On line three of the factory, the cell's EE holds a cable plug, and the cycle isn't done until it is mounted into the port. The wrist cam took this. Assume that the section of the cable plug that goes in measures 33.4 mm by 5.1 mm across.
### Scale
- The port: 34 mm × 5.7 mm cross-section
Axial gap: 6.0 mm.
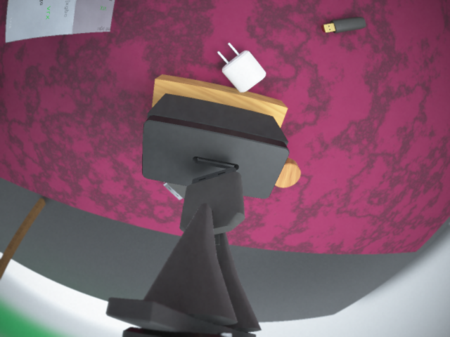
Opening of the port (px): (215, 163)
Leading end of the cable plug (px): (213, 175)
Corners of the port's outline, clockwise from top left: (193, 155), (239, 164), (237, 170), (192, 162)
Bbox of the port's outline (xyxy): [192, 155, 239, 170]
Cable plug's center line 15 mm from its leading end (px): (212, 190)
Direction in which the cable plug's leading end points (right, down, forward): [0.00, -0.64, 0.77]
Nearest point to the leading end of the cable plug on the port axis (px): (215, 168)
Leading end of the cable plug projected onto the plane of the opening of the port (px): (213, 170)
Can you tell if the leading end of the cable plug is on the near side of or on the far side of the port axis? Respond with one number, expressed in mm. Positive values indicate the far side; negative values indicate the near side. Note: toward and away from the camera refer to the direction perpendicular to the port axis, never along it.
+6.1
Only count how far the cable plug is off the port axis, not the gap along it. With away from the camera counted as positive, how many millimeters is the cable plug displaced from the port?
6.1 mm
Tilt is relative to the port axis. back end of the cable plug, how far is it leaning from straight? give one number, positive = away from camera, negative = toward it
+5.1°
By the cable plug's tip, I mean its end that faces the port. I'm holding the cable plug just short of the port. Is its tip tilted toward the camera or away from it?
Toward the camera.
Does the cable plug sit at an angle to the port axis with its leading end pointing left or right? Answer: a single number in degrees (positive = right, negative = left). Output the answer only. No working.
+0.8
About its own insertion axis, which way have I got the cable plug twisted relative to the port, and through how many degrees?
Counterclockwise, through 35.3 degrees.
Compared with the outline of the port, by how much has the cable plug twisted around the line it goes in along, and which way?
Anticlockwise, 35.3°.
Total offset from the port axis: 6.3 mm
